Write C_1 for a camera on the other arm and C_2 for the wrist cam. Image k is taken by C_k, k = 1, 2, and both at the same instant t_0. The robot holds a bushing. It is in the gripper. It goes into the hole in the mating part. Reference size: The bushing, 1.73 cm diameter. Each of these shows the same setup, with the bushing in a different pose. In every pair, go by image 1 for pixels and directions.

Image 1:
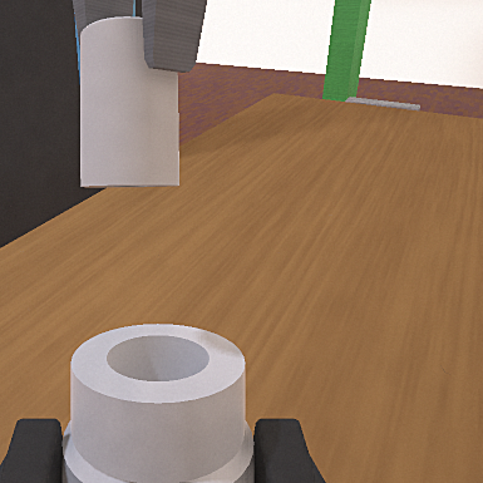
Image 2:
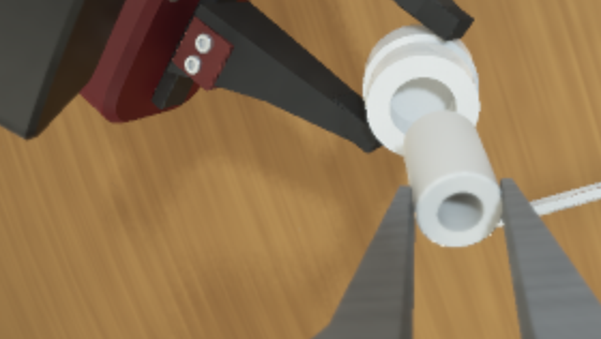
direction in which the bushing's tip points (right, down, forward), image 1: [0.01, 1.00, -0.06]
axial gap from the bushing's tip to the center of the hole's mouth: 30 mm

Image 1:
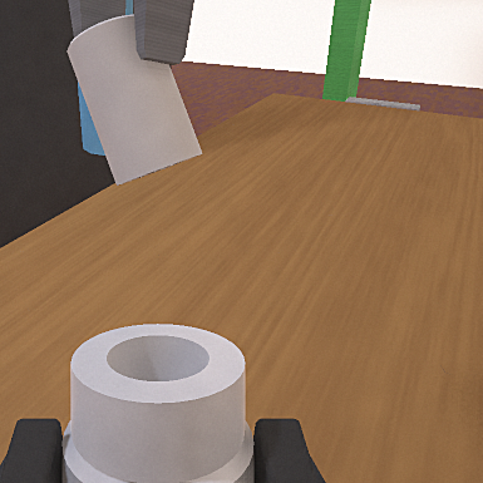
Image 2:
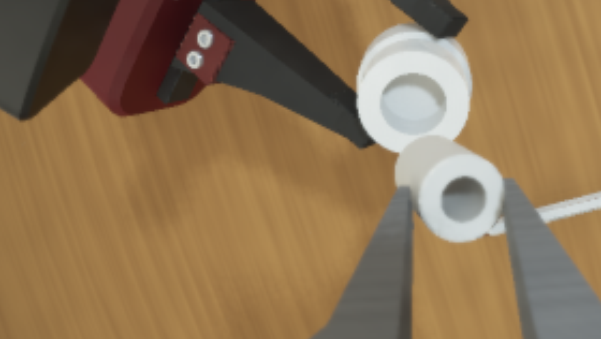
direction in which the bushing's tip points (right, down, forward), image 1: [0.35, 0.94, -0.02]
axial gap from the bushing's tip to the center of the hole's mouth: 33 mm

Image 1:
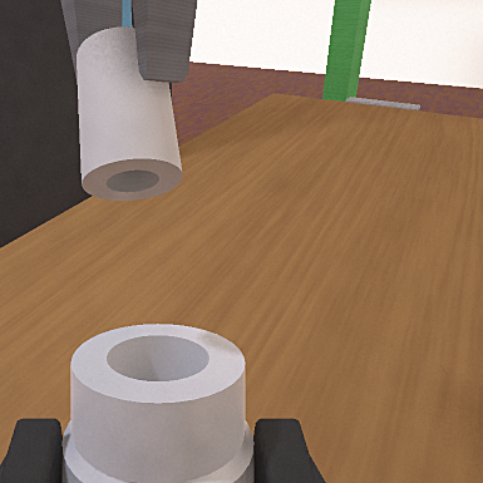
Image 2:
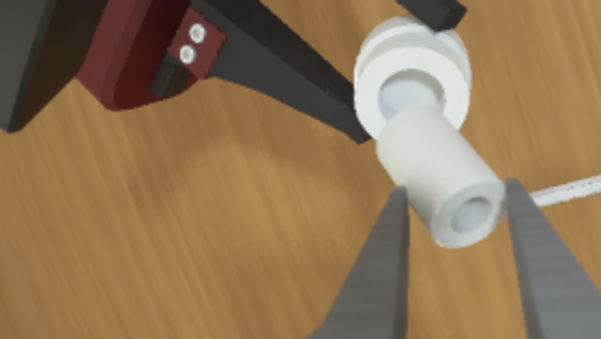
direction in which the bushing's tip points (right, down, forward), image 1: [0.11, 0.90, -0.42]
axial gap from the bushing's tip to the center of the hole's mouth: 31 mm

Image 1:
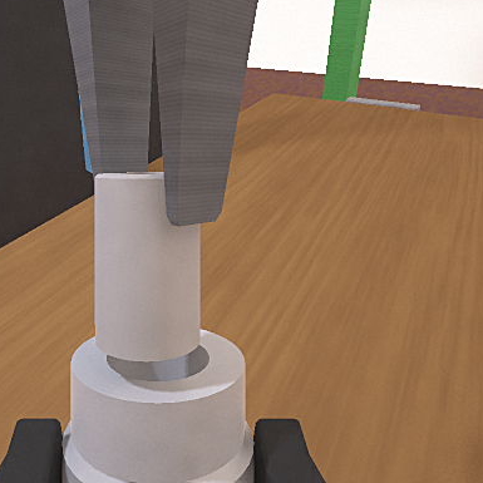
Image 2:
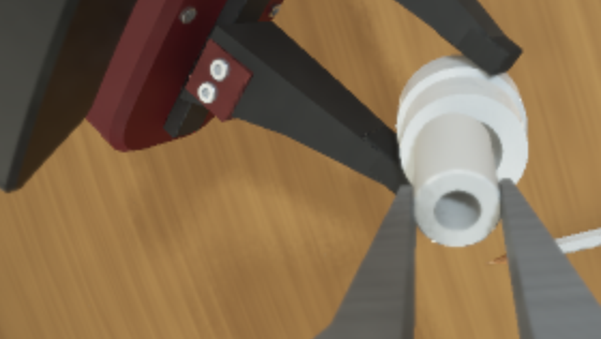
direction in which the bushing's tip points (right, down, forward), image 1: [0.00, 1.00, 0.02]
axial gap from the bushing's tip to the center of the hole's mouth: 5 mm

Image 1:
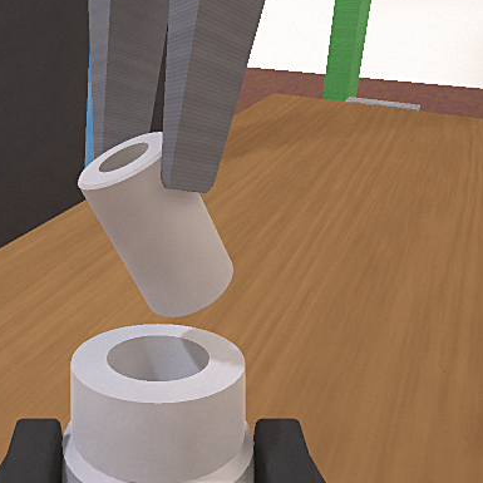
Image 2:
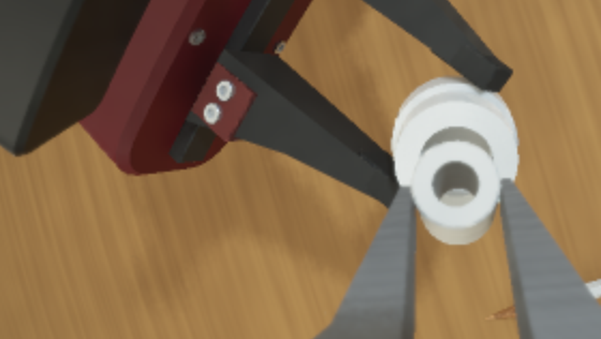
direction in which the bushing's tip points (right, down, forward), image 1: [0.42, 0.84, 0.35]
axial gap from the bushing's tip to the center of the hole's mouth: 12 mm
